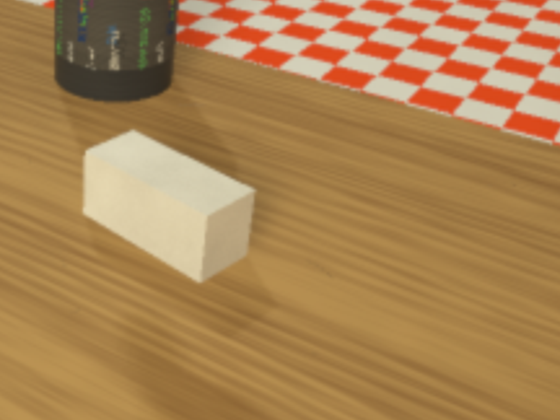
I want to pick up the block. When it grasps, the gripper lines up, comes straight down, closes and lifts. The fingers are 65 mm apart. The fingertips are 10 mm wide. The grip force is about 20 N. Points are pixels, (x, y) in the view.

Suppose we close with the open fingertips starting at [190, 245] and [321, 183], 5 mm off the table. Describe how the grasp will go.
A finger hits the block on the way in.
